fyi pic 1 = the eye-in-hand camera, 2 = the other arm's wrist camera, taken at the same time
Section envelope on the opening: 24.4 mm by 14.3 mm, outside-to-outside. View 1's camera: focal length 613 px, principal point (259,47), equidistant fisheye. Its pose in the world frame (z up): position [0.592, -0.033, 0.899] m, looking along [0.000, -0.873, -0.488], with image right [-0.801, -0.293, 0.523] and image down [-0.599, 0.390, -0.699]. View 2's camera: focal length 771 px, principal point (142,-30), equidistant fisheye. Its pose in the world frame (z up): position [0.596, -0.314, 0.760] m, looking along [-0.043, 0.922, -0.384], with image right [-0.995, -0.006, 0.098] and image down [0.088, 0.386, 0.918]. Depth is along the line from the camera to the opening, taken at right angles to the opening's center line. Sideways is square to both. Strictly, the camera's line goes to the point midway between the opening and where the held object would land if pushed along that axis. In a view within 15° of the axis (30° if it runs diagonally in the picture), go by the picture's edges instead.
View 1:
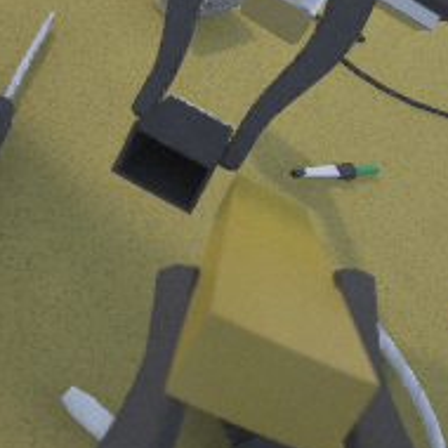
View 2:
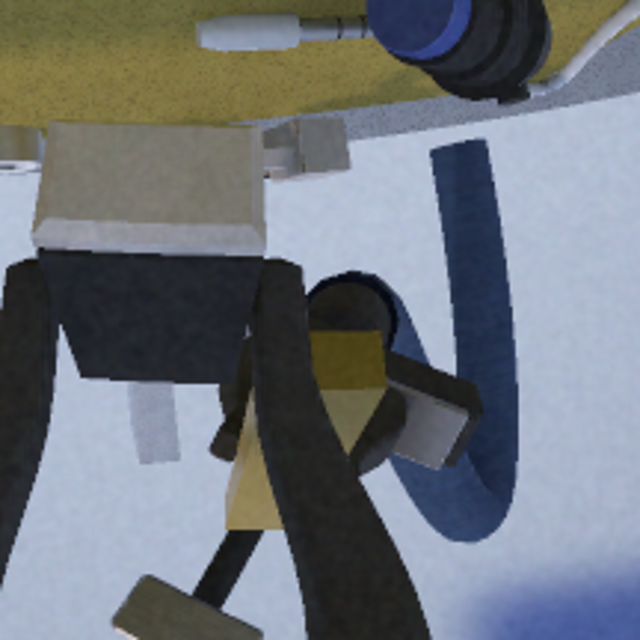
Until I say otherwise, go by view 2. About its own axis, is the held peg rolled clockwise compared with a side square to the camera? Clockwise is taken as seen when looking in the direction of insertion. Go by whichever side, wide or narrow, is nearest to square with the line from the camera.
Yes
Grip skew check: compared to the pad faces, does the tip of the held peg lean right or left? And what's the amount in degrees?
Left, 3°
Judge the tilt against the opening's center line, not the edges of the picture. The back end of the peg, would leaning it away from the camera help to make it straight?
Yes
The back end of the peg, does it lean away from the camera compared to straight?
No
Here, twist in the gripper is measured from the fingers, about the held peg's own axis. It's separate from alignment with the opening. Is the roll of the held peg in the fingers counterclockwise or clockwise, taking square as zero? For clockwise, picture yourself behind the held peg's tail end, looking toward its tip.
Clockwise
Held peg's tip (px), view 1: (261,208)
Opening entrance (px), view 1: (162,168)
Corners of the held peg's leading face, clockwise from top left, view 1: (236,173), (305,207), (285,243), (217,209)
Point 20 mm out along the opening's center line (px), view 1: (147,188)
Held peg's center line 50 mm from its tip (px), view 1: (263,256)
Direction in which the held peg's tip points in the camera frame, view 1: [-0.01, 0.06, 1.00]
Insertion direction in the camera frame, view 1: [0.05, -0.07, 1.00]
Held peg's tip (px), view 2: (325,360)
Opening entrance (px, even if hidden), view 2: (159,338)
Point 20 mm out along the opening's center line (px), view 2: (160,369)
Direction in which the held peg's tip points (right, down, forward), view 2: [-0.02, -0.82, -0.57]
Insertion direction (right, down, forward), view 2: [-0.03, -0.73, -0.69]
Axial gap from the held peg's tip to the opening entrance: 1.4 mm
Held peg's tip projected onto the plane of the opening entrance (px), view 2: (326,358)
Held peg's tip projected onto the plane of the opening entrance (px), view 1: (261,207)
